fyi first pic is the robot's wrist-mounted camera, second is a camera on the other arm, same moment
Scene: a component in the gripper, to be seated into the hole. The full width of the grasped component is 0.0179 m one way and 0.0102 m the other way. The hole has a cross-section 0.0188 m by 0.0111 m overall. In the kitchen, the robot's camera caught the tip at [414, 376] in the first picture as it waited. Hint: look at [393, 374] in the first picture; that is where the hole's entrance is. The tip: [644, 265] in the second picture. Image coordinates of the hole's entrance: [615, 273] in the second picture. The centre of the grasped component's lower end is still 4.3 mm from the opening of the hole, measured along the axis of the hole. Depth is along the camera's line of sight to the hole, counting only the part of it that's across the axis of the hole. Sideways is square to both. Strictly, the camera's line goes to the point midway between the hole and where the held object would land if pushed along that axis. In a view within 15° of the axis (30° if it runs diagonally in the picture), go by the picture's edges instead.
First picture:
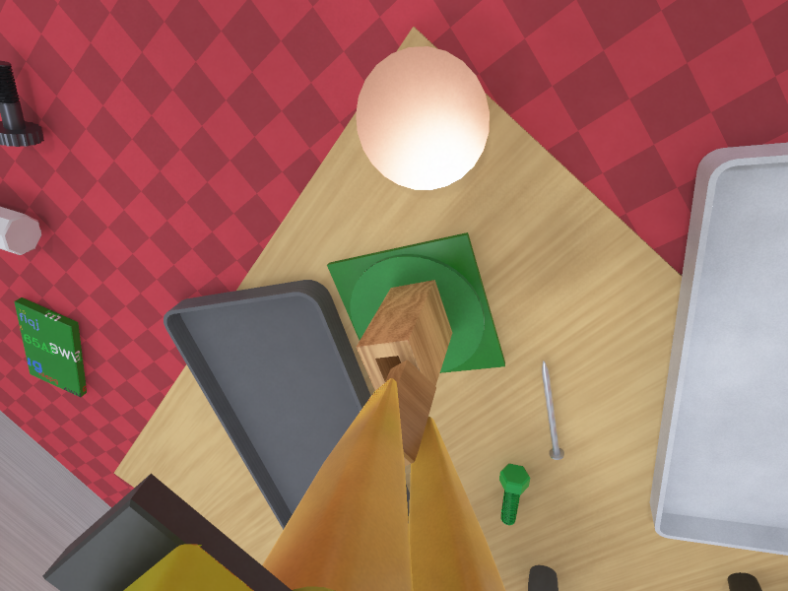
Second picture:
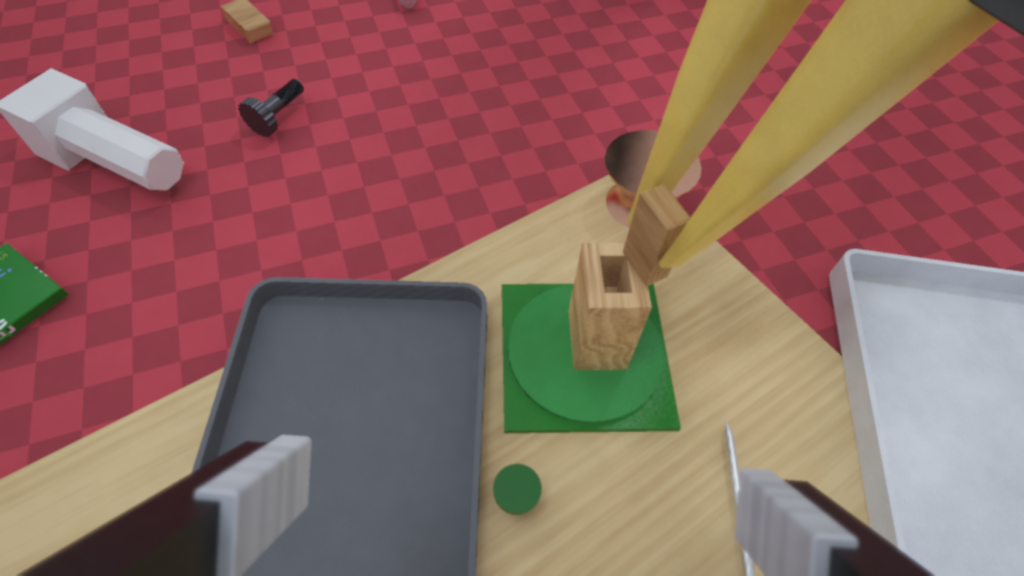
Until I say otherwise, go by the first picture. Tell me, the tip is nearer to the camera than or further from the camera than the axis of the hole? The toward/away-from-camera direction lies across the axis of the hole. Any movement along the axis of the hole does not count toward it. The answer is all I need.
nearer

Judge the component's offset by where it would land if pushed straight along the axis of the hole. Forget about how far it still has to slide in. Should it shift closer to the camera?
No
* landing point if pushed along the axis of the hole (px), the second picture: [642, 272]
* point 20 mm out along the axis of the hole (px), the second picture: [624, 242]

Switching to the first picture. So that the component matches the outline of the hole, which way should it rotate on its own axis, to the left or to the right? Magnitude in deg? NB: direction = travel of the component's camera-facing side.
right, 24°

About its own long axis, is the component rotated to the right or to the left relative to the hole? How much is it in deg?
left, 24°
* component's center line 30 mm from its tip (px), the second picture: [660, 220]
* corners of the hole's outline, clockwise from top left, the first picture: [375, 358], [398, 355], [412, 390], [389, 392]
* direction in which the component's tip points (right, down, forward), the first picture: [0.27, -0.55, 0.79]

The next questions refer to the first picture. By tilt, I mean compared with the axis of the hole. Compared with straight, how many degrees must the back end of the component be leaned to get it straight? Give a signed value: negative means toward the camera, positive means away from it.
-4°

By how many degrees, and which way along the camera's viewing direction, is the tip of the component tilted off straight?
4° toward the camera
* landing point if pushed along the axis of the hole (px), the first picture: [416, 370]
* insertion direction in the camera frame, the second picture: [-0.03, 0.56, 0.82]
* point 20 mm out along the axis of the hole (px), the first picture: [379, 405]
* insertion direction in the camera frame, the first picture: [0.28, -0.49, 0.83]

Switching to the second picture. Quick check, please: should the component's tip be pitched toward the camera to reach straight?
Yes

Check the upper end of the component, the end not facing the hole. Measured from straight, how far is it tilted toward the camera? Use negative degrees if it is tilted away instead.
4°
